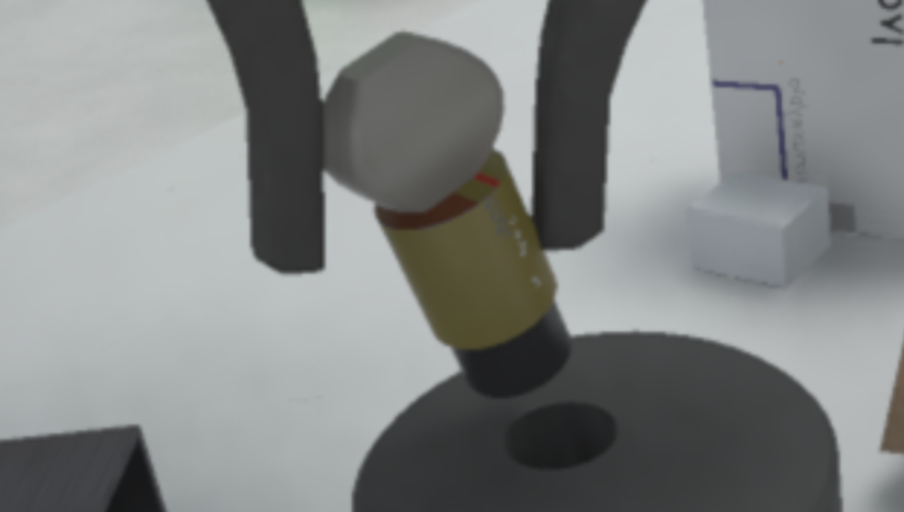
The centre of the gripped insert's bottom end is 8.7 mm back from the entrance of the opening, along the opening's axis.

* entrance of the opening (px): [560, 434]
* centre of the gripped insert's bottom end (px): [519, 361]
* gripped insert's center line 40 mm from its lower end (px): [395, 88]
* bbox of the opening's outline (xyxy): [503, 402, 618, 469]
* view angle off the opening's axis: 56°
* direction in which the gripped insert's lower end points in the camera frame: [0.33, 0.80, 0.51]
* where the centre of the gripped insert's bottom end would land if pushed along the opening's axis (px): [530, 419]
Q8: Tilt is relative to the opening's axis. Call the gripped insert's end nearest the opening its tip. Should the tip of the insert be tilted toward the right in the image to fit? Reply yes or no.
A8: no
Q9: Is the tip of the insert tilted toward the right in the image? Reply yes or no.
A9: yes
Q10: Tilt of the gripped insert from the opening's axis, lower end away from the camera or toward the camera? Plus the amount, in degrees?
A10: away, 6°
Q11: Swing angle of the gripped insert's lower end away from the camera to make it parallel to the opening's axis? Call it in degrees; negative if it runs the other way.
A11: -6
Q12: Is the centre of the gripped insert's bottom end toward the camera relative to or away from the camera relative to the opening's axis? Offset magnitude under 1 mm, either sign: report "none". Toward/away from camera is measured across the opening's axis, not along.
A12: away
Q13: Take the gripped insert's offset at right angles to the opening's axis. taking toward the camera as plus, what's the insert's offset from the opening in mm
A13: -4.4 mm
